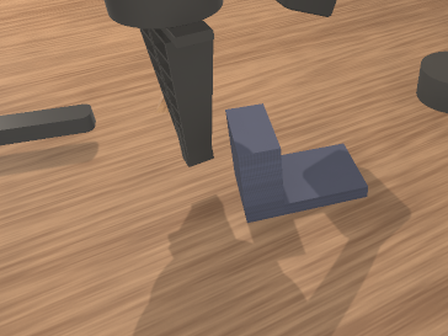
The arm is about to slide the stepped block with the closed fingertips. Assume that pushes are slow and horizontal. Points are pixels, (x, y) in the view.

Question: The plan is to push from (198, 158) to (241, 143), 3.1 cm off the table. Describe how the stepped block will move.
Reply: It slides, and turns clockwise by about 20° (seen from above).
